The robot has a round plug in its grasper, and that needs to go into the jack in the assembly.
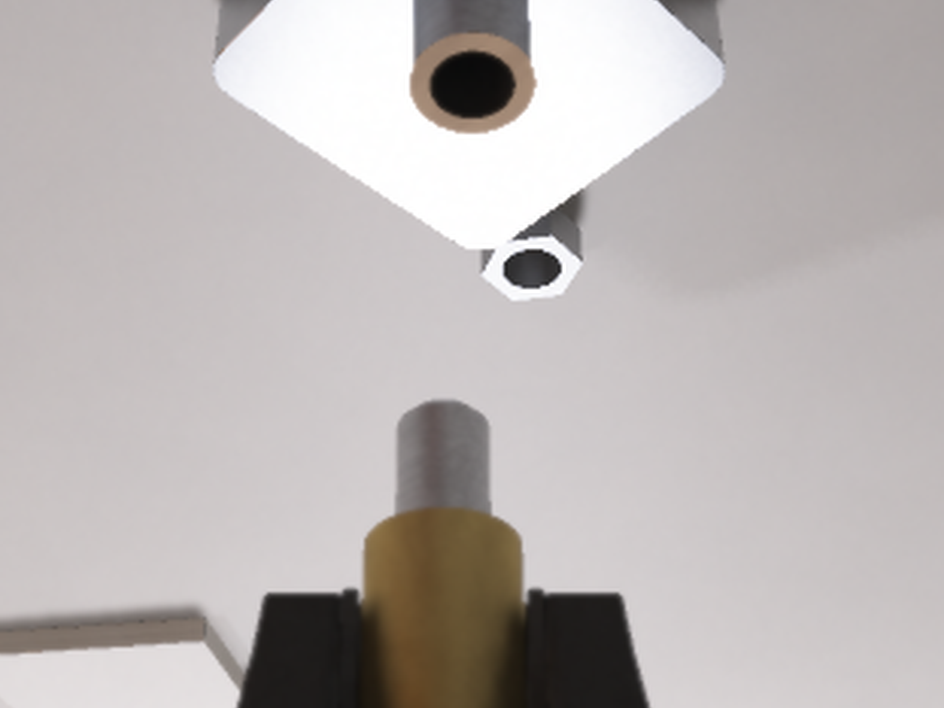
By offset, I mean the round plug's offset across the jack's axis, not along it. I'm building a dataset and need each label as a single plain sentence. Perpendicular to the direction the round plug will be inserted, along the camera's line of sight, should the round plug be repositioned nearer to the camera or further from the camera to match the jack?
It should be repositioned nearer to the camera.
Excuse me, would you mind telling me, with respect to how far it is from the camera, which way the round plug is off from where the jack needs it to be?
Too far from the camera
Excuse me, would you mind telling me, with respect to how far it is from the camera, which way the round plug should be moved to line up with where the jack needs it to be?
Nearer the camera
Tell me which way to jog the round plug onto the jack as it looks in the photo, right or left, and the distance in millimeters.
Right, 3.1 millimeters
